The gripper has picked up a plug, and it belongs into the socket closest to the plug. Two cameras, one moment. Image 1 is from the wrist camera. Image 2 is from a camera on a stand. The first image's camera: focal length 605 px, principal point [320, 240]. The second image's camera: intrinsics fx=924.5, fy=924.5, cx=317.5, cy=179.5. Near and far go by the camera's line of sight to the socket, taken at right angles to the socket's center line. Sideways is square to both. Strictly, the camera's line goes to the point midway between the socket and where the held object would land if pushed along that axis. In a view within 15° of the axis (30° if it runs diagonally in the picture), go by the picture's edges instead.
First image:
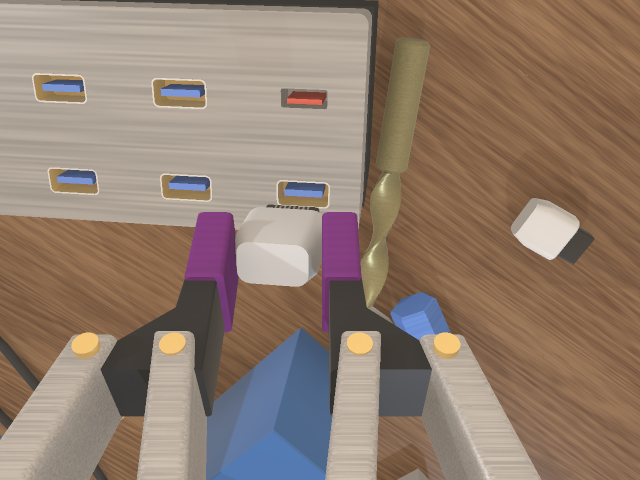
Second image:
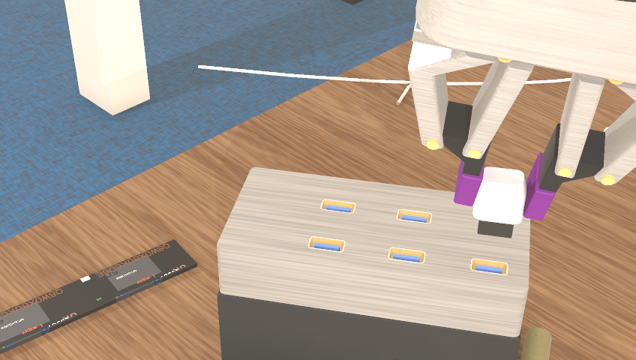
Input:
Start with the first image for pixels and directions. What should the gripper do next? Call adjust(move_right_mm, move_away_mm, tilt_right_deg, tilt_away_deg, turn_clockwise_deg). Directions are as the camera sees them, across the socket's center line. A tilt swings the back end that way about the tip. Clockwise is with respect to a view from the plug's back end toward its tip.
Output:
adjust(0.1, 0.2, 0, 0, 0)
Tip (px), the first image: [292, 217]
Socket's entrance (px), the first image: [303, 194]
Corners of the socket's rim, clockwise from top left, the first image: [278, 181], [328, 183], [327, 207], [278, 204]
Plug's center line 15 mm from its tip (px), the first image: [282, 240]
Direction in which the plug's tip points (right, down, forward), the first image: [0.12, -0.40, 0.91]
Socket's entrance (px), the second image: [489, 266]
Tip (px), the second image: [494, 231]
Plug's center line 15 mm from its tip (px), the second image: [499, 202]
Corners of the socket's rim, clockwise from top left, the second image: [472, 258], [507, 263], [506, 274], [471, 269]
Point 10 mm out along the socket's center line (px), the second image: [492, 248]
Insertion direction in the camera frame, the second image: [-0.01, 0.81, 0.59]
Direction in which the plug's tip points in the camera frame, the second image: [0.00, 0.81, 0.59]
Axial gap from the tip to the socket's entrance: 18.6 mm
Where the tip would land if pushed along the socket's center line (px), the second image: [489, 266]
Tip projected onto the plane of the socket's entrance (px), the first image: [302, 193]
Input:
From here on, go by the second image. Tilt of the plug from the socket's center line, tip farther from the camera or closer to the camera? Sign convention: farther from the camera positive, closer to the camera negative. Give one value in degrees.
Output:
0
